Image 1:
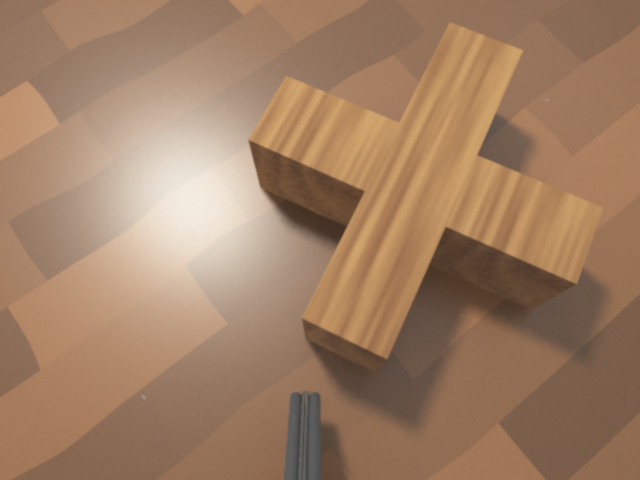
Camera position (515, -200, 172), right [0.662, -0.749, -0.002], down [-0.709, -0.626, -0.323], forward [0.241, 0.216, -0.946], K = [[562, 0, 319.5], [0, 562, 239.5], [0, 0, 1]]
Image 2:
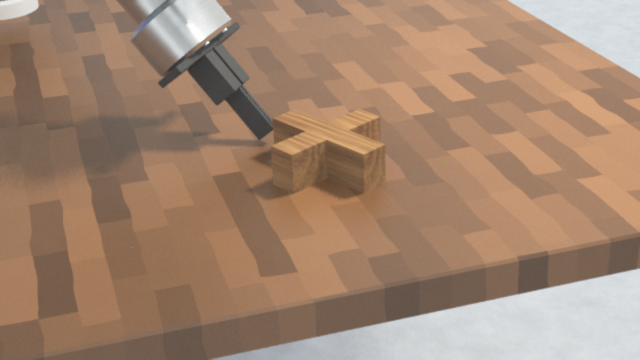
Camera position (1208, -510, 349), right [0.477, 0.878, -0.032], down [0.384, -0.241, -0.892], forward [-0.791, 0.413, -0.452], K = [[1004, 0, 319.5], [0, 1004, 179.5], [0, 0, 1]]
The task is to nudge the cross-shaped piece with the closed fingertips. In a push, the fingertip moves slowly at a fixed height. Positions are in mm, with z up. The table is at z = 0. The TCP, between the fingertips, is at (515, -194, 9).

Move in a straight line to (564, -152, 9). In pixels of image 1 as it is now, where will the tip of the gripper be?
(308, 202)

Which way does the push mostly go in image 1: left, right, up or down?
up

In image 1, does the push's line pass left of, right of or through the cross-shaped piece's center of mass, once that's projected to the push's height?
Left of it

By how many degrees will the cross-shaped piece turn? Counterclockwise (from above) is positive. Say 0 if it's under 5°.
-35

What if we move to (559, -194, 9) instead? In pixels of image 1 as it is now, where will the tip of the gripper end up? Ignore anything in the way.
(405, 302)

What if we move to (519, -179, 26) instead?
(271, 364)
